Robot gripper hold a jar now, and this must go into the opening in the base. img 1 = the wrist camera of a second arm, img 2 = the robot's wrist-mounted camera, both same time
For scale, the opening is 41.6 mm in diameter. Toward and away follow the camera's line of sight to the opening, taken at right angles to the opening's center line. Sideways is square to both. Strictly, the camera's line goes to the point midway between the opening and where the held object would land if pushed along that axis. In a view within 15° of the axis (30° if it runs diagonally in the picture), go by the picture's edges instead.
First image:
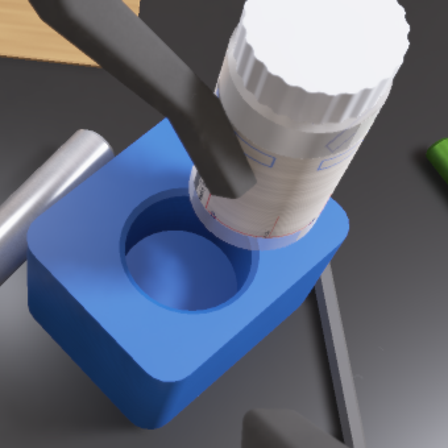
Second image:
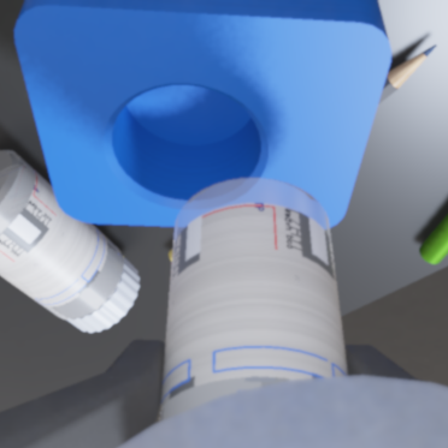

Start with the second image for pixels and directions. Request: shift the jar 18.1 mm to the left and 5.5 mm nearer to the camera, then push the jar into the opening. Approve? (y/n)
Yes. It's already straight, so go ahead.
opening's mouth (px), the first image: (189, 249)
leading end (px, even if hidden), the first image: (253, 193)
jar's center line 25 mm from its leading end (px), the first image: (272, 150)
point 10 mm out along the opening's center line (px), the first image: (193, 235)
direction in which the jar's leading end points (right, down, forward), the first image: [-0.01, 0.37, 0.93]
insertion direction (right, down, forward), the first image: [-0.01, 0.37, 0.93]
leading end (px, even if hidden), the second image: (251, 228)
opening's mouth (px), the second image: (186, 153)
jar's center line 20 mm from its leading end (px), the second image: (253, 289)
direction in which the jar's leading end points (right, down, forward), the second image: [0.00, -0.81, 0.58]
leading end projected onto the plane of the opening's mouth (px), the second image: (250, 169)
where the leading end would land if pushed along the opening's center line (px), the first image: (239, 227)
